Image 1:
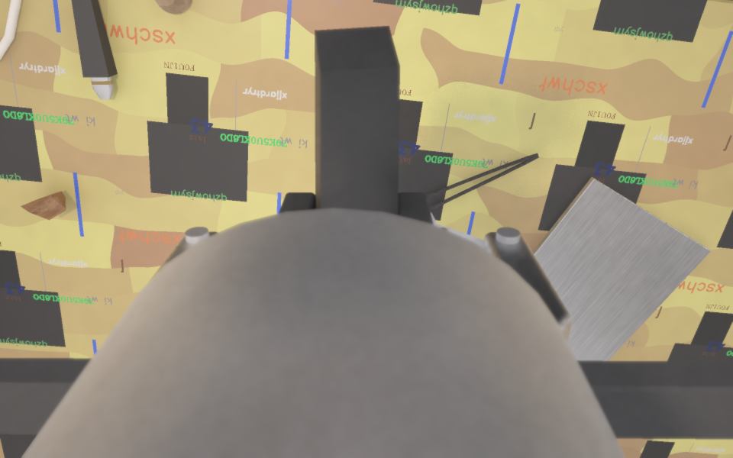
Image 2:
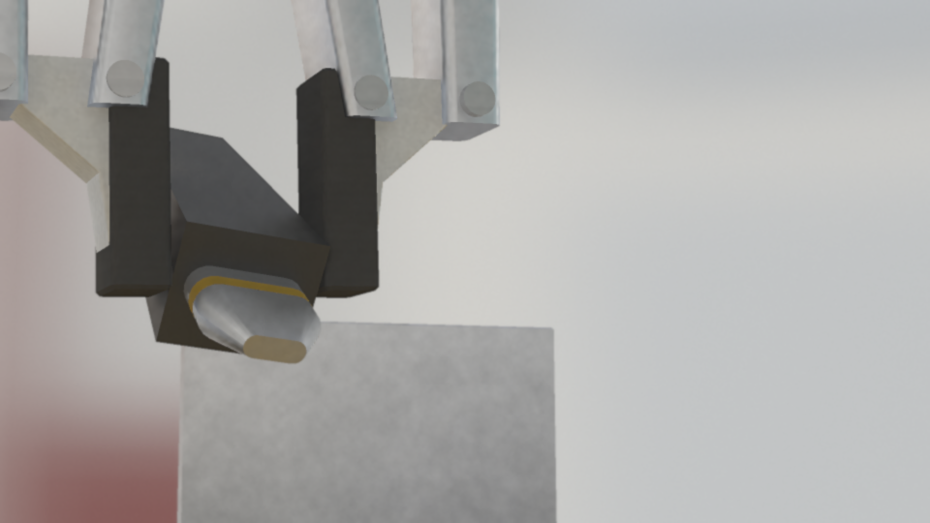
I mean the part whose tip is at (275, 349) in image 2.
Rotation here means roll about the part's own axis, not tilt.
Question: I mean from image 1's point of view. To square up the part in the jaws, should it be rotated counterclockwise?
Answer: no
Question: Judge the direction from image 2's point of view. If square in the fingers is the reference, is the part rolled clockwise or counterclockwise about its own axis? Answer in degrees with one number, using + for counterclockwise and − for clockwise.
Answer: -8
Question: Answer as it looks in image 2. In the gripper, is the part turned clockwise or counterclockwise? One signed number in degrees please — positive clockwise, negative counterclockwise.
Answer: 8
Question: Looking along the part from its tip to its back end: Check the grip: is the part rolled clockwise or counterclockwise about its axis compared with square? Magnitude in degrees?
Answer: clockwise, 8°
